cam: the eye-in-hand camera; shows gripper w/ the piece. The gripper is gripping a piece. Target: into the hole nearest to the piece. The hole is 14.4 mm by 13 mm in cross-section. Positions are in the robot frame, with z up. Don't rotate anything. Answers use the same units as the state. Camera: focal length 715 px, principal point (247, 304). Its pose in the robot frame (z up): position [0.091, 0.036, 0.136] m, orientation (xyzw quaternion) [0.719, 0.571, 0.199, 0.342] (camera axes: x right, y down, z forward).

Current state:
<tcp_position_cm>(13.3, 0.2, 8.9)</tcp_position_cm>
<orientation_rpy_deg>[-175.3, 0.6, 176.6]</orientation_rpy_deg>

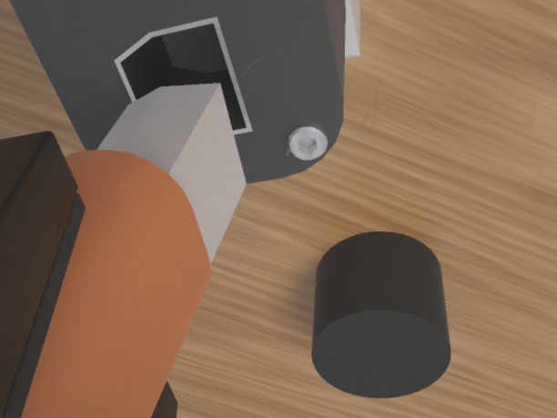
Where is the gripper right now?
(13.3, 0.2, 8.9)
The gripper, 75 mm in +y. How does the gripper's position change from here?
(0.0, 7.5, 0.0)
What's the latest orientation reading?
[-175.3, 0.6, 176.6]
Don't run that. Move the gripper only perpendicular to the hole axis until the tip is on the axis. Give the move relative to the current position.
(-0.3, -0.1, 0.0)
